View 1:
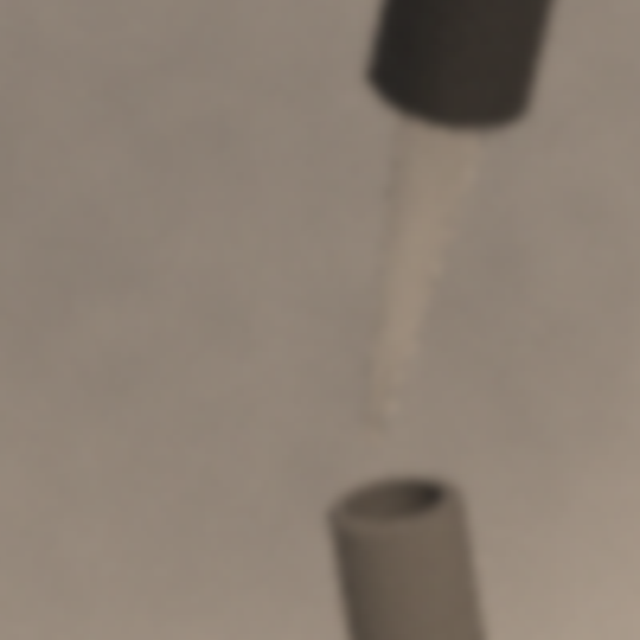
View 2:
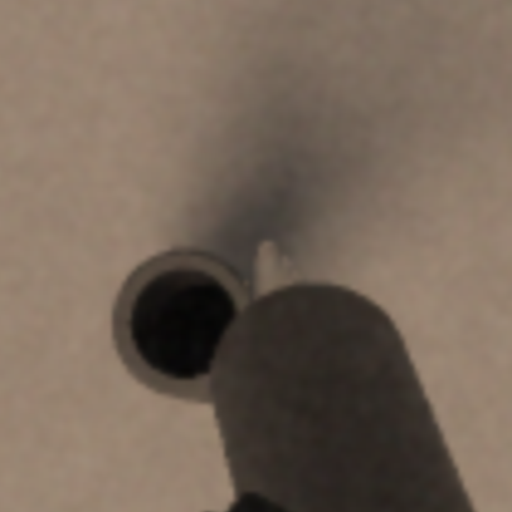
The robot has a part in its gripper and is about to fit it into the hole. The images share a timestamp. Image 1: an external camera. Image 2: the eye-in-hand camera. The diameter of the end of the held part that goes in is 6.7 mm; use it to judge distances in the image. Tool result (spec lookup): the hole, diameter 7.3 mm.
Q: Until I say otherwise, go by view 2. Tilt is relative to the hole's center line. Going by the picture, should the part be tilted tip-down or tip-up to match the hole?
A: tip-down
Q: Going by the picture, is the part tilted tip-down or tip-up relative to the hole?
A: tip-up
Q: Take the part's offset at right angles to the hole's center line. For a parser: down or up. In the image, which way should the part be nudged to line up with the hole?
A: down
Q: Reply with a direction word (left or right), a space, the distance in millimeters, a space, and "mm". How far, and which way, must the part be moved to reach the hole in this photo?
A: left 5.6 mm
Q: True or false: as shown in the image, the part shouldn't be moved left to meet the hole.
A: False
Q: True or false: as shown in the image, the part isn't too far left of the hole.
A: True
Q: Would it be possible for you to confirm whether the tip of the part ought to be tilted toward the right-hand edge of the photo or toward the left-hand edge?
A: It ought to be tilted toward the right-hand edge.
